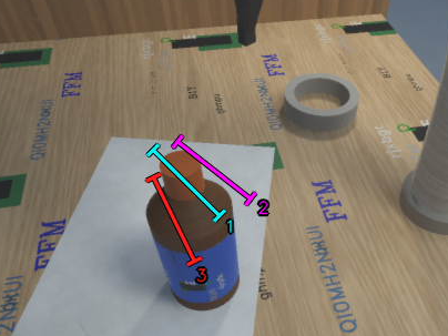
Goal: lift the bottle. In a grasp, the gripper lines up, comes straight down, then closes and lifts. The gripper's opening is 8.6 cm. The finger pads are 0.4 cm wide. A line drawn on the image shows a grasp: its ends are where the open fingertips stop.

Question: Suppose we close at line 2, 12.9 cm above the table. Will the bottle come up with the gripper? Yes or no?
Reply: No
